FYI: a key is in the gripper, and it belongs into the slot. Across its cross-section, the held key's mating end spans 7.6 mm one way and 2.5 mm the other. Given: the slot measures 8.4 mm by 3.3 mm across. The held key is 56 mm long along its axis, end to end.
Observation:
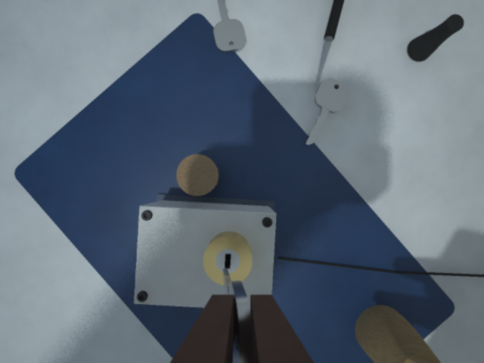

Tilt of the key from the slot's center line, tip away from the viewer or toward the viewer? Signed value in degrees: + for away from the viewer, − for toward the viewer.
+2

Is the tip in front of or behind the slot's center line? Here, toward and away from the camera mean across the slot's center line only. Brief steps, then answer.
Tip at (224, 270), slot at (227, 261)
Gap along the axis ≈ 6.4 mm
Pushed straight in, it lands at (225, 265)
Its miss has a component of 4.9 px away from the viewer
Scale that way ≈ 1.79 px/mm
Offset = 4.9 / 1.79 = 2.7 mm
So: Behind

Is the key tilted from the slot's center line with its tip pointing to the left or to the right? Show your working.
Tip at (224, 270)
50 mm back along its center line: (241, 338)
If it were straight, that would be at (211, 341)
The difference has a component of 29.6 px to the right
At about 3.38 px/mm, that's 29.6 / 3.38 = 8.8 mm
Its rear end leans asin(8.8 / 50) = 10° that way, so its tip points to the left
So: Left
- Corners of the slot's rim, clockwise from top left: (225, 253), (231, 253), (230, 268), (224, 268)
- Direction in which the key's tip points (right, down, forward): [-0.18, 0.01, 0.98]
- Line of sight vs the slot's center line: 21°
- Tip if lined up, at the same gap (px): (226, 265)
